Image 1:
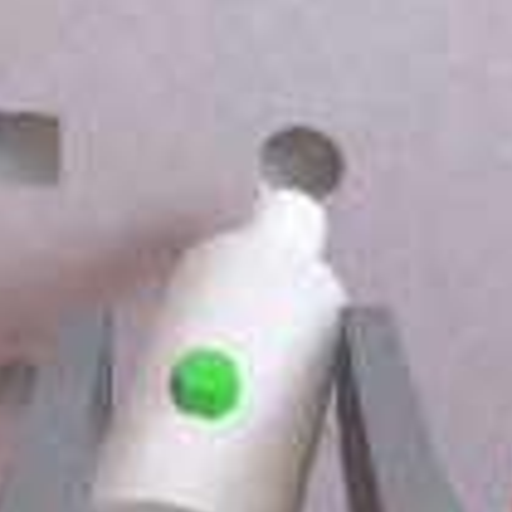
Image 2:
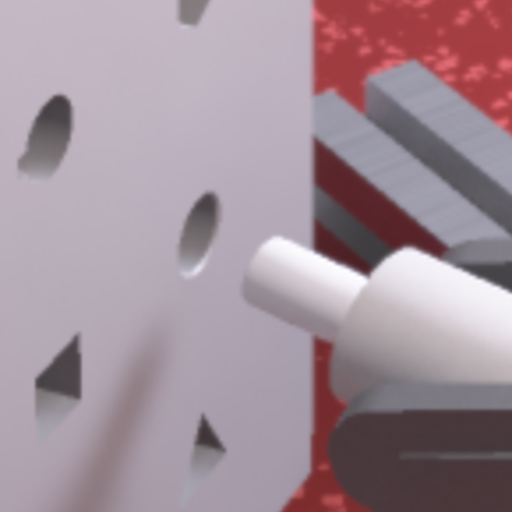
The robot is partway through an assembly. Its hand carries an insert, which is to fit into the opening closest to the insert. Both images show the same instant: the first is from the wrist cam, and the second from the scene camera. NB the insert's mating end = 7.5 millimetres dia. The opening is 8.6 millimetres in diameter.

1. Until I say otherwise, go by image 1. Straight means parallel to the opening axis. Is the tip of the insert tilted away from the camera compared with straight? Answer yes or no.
no

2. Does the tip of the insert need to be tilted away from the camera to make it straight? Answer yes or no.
yes

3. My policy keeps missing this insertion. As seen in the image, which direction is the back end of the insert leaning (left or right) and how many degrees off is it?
Left, 9 degrees

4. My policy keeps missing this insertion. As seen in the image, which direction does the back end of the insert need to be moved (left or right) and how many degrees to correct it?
Right, 9 degrees

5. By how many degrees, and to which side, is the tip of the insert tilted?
9° to the right

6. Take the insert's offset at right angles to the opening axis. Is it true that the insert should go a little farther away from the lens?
No

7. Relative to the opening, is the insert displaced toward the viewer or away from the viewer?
Away from the viewer

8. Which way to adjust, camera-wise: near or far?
Near.
